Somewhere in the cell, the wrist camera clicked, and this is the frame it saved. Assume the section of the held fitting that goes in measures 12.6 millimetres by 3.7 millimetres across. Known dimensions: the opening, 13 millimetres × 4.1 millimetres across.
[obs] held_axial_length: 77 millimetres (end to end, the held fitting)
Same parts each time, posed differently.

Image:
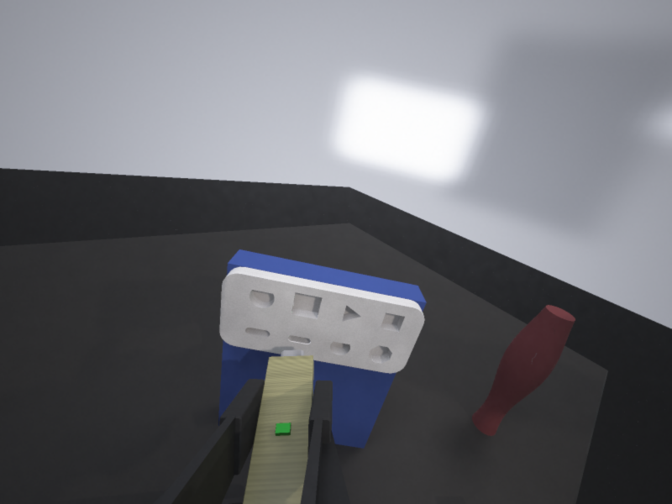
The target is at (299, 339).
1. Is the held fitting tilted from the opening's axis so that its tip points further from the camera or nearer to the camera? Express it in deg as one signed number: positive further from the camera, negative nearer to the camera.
-9
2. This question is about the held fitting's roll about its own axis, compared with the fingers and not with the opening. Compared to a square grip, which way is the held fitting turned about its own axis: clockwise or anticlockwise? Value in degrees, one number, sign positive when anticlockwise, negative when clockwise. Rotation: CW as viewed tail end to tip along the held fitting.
0
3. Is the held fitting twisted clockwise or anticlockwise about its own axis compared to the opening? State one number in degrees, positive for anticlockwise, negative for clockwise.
12
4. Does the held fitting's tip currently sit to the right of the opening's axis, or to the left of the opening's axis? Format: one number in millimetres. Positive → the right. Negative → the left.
-2.2

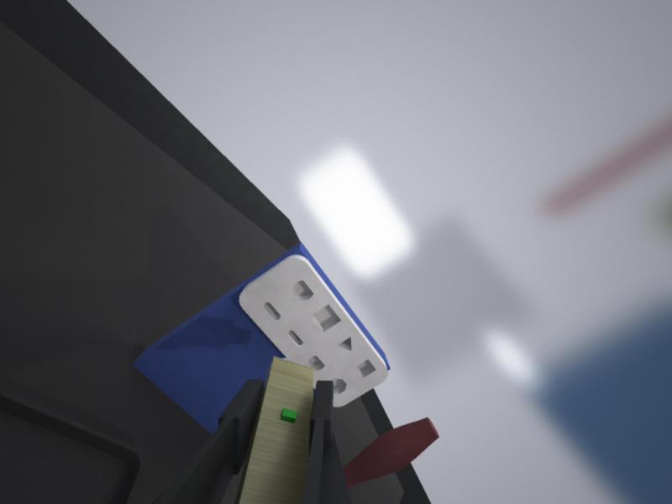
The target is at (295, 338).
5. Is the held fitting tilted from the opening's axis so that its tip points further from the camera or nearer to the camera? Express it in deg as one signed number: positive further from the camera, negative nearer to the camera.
1
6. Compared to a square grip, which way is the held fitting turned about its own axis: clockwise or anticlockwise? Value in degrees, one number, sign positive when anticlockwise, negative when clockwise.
-22
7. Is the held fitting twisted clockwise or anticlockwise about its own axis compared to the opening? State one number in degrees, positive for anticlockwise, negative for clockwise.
33
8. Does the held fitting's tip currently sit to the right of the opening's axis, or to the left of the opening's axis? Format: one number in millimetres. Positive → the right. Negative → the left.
-0.3

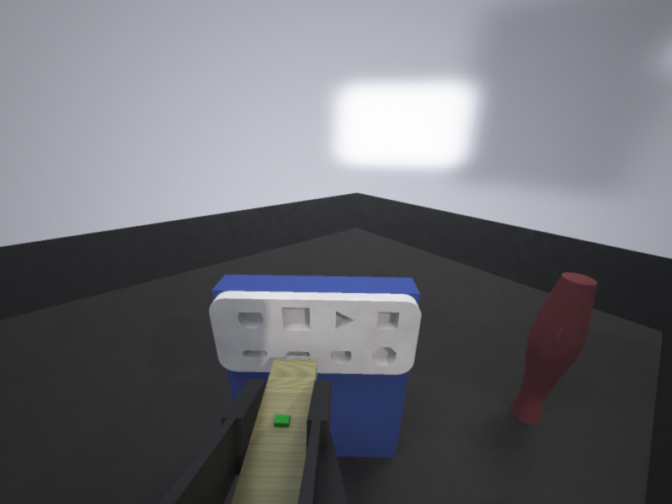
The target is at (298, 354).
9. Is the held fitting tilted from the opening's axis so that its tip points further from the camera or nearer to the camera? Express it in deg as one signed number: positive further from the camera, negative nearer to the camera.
0
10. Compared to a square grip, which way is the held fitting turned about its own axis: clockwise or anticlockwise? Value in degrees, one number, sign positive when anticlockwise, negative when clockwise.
0
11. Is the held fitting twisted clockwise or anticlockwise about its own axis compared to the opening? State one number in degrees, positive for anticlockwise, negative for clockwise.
0
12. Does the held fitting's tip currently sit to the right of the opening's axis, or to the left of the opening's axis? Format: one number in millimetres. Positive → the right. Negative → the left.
0.0

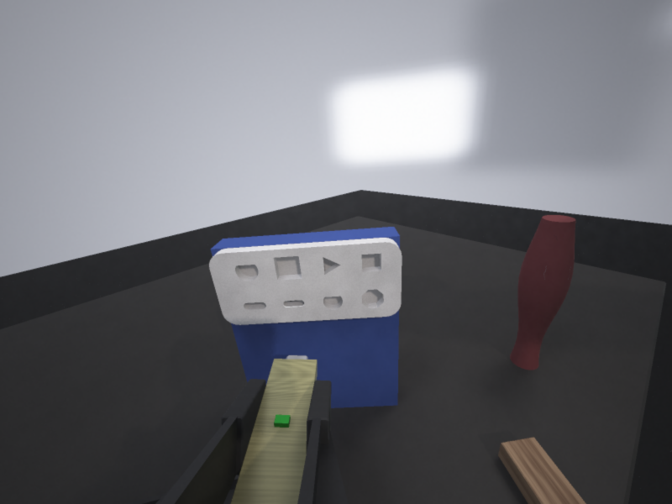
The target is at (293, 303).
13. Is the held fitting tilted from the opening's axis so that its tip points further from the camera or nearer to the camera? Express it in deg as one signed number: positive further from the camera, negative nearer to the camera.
0
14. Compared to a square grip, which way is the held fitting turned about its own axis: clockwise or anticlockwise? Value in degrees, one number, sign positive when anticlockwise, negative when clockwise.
0
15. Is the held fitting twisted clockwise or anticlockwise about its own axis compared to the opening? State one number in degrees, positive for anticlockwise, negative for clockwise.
-5
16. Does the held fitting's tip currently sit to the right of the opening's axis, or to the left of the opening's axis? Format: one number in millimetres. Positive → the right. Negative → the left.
9.6

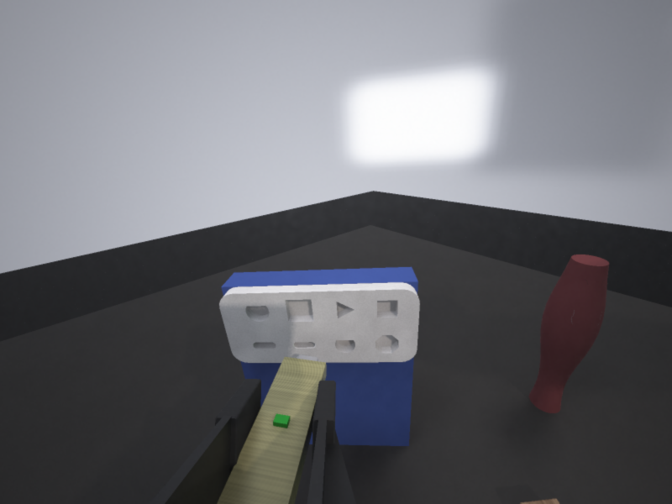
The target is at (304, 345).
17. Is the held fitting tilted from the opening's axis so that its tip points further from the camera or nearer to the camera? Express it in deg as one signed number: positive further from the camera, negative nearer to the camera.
-2
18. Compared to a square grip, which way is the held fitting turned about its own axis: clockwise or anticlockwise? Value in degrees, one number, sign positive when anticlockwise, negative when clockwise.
0
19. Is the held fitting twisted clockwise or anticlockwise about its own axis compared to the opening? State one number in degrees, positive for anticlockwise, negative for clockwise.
-4
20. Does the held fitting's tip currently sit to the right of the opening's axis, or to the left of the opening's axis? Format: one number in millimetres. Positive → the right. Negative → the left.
3.9
